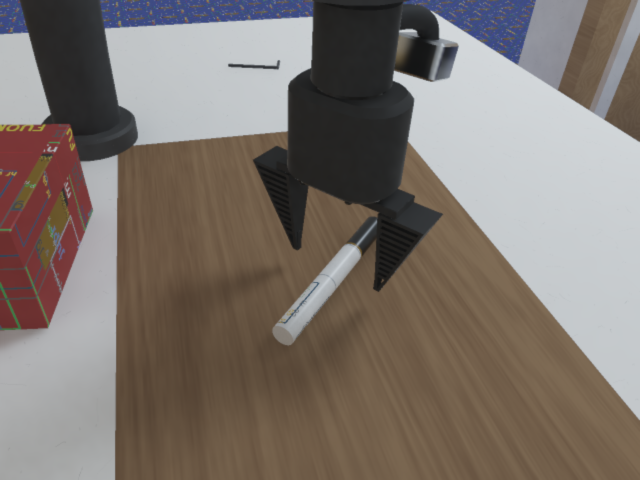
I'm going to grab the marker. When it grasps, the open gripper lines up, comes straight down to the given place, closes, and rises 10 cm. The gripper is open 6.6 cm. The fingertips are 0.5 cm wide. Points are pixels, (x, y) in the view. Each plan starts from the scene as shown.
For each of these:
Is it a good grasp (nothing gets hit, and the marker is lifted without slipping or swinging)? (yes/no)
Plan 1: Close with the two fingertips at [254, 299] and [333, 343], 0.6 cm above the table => yes
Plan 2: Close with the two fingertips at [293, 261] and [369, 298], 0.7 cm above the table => yes
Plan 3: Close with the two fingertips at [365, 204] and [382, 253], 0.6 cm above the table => no
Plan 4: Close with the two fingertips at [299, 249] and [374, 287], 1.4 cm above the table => no
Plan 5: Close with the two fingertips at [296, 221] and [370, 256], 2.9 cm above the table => no
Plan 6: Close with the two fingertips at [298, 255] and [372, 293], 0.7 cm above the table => yes
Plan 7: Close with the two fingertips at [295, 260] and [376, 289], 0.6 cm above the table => yes
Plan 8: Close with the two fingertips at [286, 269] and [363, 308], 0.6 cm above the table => yes
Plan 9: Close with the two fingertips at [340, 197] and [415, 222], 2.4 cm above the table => no
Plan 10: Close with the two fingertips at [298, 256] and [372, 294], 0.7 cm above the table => yes
